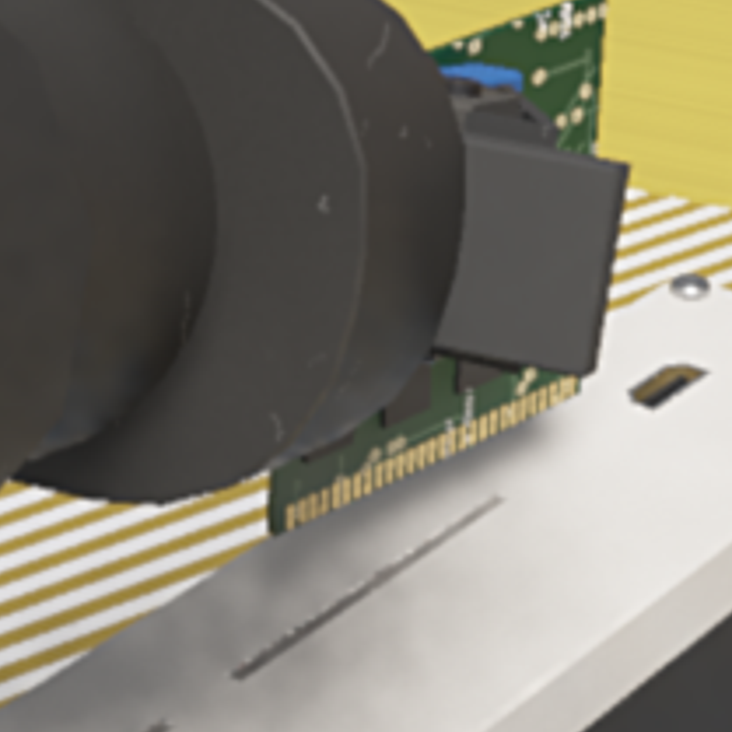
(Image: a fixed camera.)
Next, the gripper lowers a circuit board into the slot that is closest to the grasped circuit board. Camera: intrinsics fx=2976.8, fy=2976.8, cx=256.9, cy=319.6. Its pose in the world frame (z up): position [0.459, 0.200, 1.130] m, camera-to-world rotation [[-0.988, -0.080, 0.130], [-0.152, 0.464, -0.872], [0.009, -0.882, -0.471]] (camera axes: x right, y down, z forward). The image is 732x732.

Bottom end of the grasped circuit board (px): (430, 461)
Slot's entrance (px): (374, 581)
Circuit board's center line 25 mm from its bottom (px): (436, 300)
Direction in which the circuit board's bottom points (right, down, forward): [-0.01, 0.88, 0.47]
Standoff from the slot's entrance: 13 mm
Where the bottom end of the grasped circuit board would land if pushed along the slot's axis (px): (426, 541)
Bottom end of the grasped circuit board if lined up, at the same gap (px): (377, 501)
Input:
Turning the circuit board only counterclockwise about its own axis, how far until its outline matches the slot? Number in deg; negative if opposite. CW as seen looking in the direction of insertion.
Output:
9
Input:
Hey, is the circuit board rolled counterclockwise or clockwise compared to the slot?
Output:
Clockwise
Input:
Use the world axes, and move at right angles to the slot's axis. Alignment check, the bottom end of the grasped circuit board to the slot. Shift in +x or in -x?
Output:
+x
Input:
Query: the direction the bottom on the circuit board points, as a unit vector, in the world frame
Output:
[0.00, 0.00, -1.00]
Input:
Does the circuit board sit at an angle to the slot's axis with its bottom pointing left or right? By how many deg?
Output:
0°
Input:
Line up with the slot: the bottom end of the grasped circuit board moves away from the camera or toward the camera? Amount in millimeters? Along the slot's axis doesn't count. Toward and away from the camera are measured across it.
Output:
11 mm toward
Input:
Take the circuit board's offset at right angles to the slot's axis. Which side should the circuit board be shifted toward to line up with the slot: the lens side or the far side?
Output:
the lens side
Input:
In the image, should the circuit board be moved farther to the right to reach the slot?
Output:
No
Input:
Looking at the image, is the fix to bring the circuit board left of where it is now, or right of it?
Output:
The fix is to bring it left.
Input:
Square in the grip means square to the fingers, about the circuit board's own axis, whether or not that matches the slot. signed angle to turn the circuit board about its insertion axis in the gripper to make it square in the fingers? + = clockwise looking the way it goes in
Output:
-25°
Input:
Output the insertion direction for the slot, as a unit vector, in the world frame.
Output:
[0.00, 0.00, -1.00]
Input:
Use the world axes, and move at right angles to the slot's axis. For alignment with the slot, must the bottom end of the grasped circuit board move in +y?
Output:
Yes
